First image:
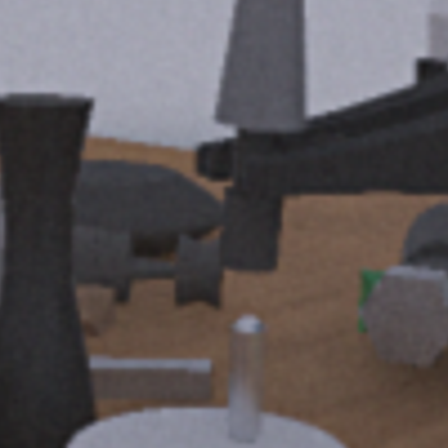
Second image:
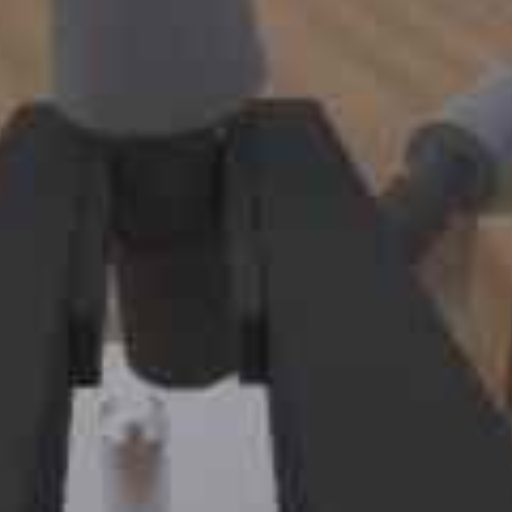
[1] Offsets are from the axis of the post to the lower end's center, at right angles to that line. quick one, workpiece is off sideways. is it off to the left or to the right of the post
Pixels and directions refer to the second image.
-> to the right

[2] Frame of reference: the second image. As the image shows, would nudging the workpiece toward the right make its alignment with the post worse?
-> Yes

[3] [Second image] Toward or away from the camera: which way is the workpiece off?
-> Toward the camera

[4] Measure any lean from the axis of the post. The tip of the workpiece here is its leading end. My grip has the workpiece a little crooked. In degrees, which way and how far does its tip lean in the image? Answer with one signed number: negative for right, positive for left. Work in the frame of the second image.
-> -4.0°

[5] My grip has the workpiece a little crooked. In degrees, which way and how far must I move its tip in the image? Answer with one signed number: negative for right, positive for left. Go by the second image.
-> 4.0°

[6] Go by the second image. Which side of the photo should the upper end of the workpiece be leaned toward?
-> The right.
